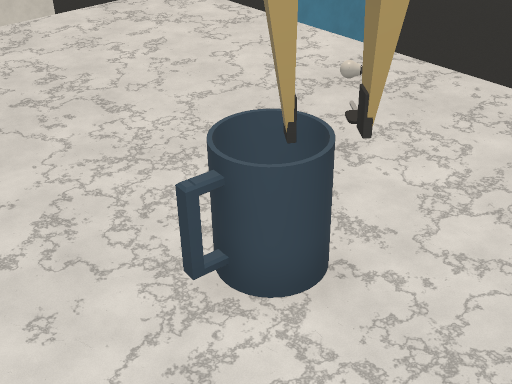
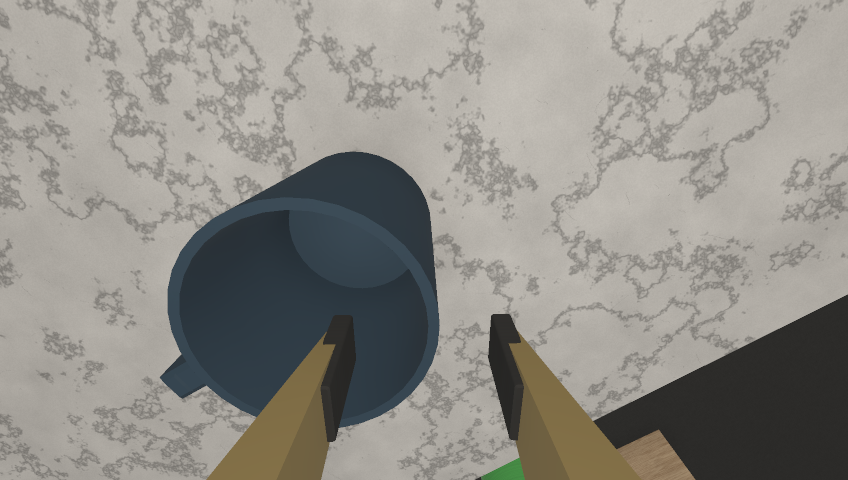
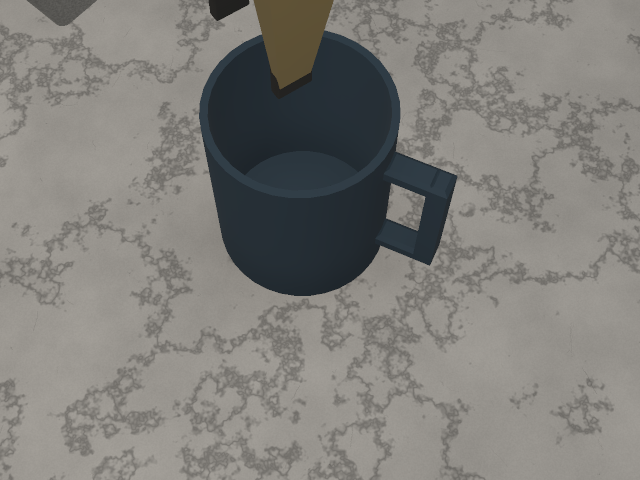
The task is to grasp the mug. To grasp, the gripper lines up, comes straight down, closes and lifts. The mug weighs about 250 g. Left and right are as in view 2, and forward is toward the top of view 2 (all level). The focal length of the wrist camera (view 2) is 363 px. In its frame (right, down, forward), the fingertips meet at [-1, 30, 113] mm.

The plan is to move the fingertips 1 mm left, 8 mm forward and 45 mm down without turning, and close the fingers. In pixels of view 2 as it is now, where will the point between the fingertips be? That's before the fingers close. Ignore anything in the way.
[419, 256]

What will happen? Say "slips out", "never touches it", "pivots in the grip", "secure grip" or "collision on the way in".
secure grip

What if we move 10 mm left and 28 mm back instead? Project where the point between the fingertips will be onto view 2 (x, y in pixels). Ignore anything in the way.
[392, 406]

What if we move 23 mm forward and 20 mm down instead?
[421, 246]

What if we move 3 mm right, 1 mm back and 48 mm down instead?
[427, 272]

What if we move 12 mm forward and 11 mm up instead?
[422, 324]
